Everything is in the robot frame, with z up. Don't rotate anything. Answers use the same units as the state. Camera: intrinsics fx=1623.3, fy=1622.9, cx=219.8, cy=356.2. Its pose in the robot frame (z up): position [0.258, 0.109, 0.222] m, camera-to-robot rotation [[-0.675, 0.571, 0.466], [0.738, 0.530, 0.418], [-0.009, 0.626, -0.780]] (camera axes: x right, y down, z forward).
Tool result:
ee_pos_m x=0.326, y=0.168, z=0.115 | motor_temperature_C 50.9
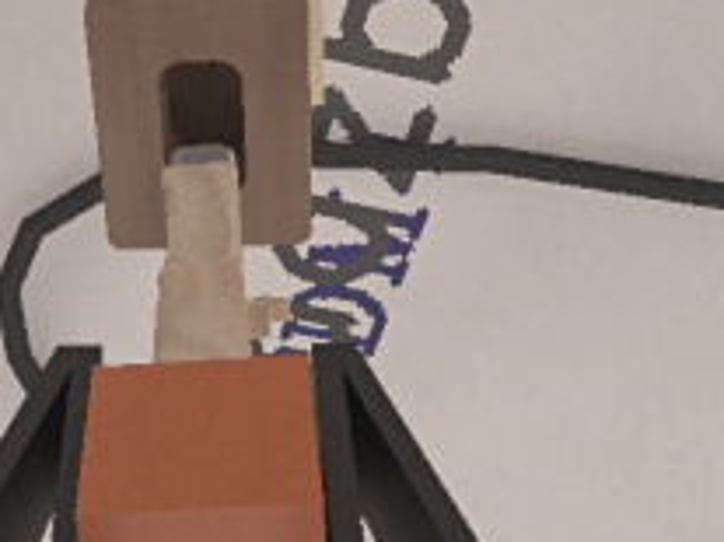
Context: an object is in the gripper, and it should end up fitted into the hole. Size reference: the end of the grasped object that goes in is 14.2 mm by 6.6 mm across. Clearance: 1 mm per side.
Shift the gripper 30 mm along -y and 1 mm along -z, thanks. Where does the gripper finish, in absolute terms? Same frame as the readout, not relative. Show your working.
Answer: Now at x=0.326, y=0.168, z=0.115
Move by x=0.000, y=-0.030, z=-0.001
x: 0.326 + 0.000 = 0.326
y: 0.168 - 0.030 = 0.138
z: 0.115 - 0.001 = 0.114
Answer: x=0.326, y=0.138, z=0.114
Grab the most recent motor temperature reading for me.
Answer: 50.9 C
